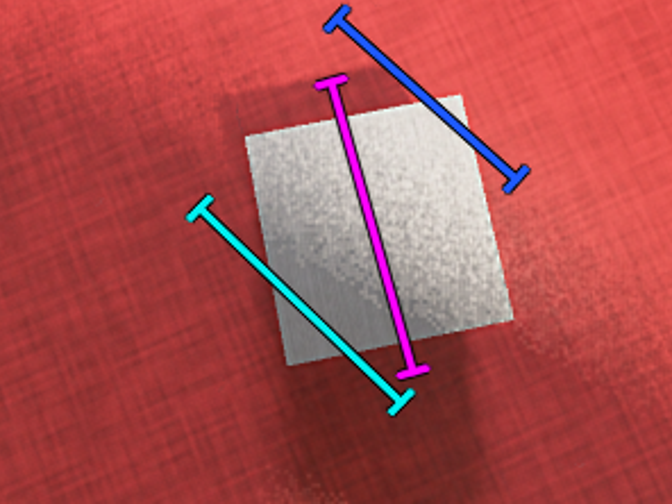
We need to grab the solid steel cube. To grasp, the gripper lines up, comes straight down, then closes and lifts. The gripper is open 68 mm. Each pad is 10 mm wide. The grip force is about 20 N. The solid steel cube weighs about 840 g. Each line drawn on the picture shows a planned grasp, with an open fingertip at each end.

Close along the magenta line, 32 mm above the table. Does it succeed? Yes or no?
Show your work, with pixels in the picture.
Open fingertips: (331, 82) and (413, 371)
Way in: clear.
The fingers overlap it by 16 mm from their tips.
Width at the pads: 47 mm
Once gripped, the pads press on it head-on.
Weight: about 840 g
Center of mass: (364, 220), 1 mm horizontally from the middle of where it's gripped
The pads can hold that.
Answer: Yes
